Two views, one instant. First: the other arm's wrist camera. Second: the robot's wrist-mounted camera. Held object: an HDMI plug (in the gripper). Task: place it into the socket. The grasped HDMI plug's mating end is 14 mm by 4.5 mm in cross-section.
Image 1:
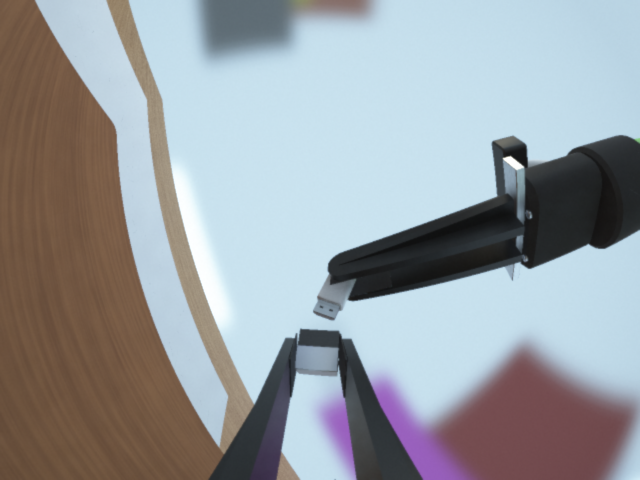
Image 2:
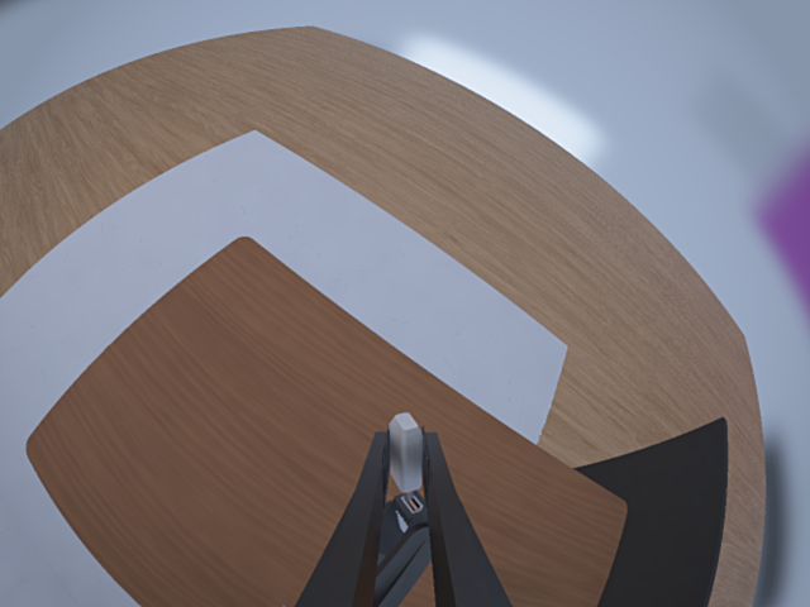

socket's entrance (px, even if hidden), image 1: [320, 333]
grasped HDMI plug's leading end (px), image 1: [323, 316]
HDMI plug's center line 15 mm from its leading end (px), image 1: [333, 296]
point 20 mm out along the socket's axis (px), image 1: [323, 304]
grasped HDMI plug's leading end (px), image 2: [405, 490]
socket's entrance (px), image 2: [412, 503]
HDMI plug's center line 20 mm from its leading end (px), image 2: [405, 464]
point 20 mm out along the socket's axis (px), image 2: [406, 472]
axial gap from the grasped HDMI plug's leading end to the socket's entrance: 10 mm
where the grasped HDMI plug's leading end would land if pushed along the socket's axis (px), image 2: [408, 505]
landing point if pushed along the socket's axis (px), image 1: [321, 332]
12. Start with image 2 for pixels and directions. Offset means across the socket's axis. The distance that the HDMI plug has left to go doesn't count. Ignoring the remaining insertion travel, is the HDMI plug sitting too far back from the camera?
No.
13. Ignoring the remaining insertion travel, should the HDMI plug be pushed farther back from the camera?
Yes.
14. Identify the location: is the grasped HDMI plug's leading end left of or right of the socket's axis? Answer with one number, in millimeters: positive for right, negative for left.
-2
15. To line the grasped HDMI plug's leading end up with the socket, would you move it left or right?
right
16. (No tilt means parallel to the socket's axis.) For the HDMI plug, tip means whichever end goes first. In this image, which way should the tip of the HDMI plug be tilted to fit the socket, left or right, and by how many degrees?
Right, 7 degrees
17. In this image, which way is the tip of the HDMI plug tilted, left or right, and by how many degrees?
Left, 7 degrees
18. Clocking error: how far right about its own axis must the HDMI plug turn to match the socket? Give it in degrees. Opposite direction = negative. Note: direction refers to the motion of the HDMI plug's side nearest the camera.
0
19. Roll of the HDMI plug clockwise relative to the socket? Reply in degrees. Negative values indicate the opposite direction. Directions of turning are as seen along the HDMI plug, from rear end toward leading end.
0
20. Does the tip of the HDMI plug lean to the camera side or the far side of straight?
It leans to the far side, by 17°.
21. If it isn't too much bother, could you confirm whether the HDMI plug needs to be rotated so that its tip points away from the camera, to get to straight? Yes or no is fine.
No
